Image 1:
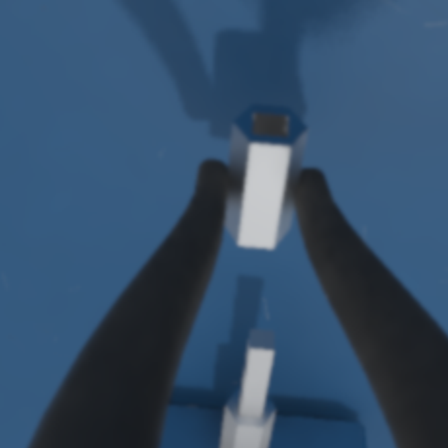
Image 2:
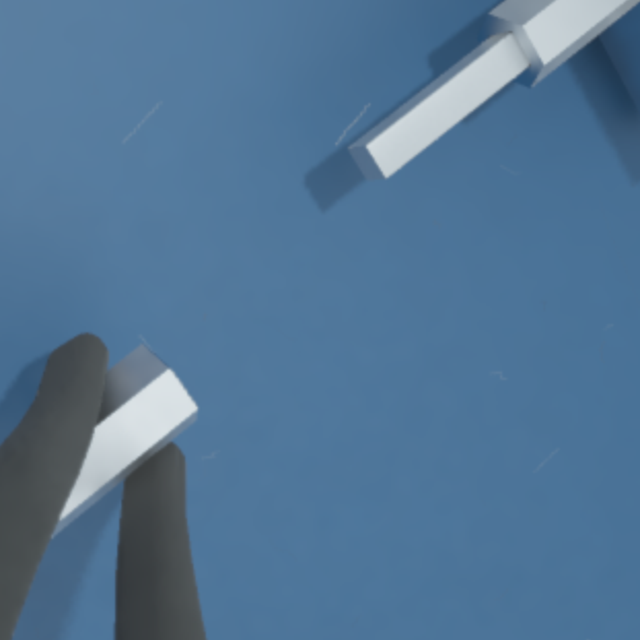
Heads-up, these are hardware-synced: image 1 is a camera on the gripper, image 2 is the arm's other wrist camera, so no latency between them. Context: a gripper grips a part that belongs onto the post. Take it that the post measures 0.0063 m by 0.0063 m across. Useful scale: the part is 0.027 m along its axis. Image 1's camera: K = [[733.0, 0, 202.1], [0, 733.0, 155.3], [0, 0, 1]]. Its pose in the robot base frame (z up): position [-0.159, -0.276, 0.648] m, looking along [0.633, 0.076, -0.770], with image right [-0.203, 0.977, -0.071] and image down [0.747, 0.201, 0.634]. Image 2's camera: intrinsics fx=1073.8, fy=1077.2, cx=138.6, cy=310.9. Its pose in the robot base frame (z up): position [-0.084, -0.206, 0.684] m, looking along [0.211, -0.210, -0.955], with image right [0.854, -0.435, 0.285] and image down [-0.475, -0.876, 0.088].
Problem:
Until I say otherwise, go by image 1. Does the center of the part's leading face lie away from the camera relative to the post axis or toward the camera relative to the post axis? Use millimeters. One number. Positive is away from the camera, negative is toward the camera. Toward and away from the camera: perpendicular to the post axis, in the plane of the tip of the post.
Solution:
-6.5

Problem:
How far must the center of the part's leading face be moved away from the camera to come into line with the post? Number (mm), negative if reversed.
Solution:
+6.5
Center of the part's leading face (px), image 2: (171, 381)
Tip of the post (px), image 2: (366, 163)

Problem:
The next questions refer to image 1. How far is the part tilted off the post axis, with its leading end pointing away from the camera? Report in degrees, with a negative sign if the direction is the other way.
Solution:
+0.5
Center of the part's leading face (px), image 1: (256, 226)
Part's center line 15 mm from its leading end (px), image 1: (263, 173)
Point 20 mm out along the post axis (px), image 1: (270, 289)

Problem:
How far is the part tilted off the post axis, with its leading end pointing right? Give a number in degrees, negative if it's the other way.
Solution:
-0.1
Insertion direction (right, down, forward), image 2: [0.78, -0.60, 0.18]
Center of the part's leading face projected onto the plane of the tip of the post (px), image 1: (238, 356)
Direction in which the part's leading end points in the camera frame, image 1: [-0.05, 0.76, 0.64]
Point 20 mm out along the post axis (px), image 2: (270, 238)
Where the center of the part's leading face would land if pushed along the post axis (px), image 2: (405, 194)
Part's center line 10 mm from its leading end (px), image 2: (117, 423)

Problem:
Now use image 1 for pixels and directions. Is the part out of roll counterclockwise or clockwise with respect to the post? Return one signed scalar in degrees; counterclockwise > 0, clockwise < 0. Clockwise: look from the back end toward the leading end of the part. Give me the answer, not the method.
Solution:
0.0
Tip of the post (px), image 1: (262, 339)

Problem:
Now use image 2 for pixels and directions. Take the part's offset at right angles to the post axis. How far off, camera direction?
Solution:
3.9 mm too close to the camera.

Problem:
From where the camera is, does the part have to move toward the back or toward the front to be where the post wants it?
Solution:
back
